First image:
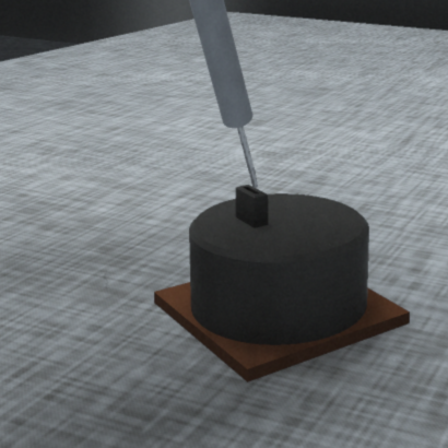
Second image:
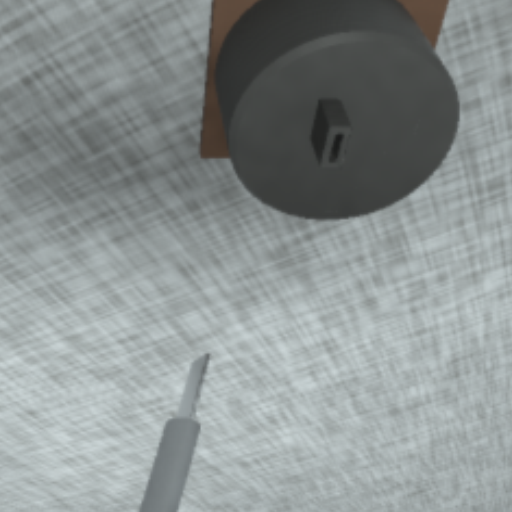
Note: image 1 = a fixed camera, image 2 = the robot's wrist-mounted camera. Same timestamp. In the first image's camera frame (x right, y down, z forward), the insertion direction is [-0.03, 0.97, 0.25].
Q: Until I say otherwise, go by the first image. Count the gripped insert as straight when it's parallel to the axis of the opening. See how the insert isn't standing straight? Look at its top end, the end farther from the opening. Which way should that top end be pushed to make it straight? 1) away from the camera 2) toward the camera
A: 1
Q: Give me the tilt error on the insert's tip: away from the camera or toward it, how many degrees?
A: Away from the camera, 13°
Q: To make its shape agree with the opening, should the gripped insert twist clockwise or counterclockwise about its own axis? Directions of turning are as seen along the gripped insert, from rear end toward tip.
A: counterclockwise
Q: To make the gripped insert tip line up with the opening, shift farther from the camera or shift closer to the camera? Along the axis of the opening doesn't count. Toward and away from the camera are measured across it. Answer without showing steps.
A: farther
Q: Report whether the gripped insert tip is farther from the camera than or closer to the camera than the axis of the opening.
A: closer
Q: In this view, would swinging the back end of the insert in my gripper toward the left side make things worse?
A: Yes
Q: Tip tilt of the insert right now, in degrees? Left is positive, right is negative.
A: -12°
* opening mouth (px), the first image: (251, 189)
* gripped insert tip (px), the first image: (254, 180)
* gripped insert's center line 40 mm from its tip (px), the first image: (210, 16)
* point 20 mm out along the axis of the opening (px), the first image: (251, 121)
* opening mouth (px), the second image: (336, 148)
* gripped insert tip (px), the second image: (201, 358)
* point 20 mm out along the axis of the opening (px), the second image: (362, 222)
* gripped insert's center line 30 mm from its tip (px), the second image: (165, 486)
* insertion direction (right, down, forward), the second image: [0.00, -0.79, 0.61]
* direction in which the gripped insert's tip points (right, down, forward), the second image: [0.30, -0.81, 0.51]
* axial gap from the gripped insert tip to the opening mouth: 19 mm
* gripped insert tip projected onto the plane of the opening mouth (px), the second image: (194, 289)
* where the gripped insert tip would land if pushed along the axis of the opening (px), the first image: (254, 260)
